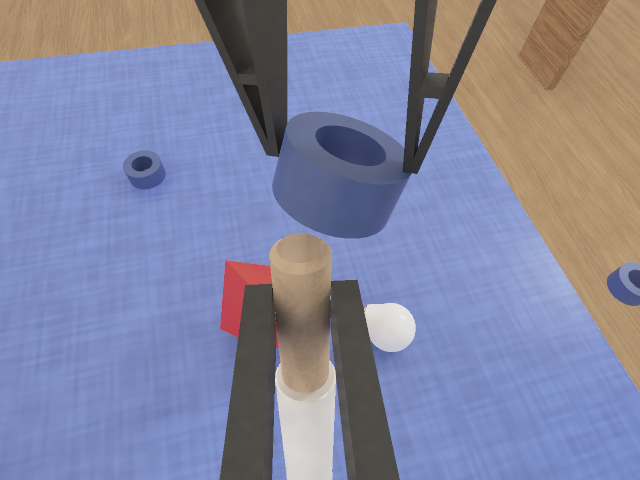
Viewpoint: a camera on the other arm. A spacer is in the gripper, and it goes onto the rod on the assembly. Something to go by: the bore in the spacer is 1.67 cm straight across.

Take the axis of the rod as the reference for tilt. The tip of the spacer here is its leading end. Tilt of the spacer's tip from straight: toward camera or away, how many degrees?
Away, 2°
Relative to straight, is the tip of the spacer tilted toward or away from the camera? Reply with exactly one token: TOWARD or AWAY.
AWAY
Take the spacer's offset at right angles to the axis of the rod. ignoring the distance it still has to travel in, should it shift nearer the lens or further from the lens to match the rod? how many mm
nearer the lens, 4.2 mm
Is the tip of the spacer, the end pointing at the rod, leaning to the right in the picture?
No
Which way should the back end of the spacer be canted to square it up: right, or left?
It should be canted left.
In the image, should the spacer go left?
Yes
